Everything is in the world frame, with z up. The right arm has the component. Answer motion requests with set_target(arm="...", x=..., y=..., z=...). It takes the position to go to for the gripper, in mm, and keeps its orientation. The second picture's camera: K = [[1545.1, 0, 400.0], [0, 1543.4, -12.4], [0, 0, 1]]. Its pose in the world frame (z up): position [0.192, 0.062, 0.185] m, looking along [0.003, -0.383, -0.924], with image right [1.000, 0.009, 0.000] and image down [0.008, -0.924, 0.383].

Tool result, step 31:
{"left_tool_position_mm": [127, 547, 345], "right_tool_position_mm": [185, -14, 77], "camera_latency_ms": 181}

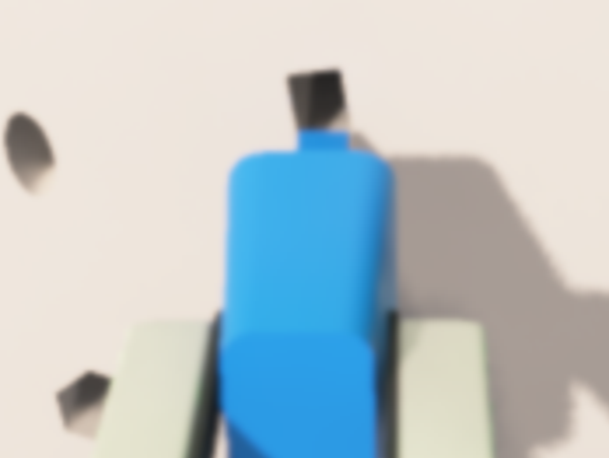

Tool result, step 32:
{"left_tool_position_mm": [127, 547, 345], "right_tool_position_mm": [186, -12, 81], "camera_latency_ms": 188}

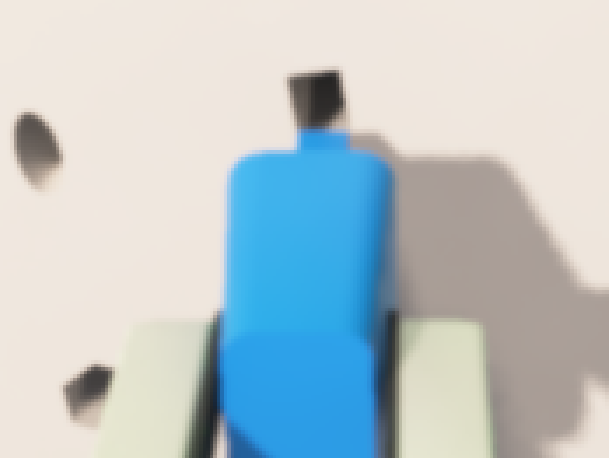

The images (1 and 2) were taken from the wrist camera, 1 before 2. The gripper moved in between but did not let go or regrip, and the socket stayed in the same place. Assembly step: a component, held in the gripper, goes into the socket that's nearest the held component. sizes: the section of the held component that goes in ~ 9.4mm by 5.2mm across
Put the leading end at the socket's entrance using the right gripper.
set_target(arm="right", x=185, y=-9, z=75)
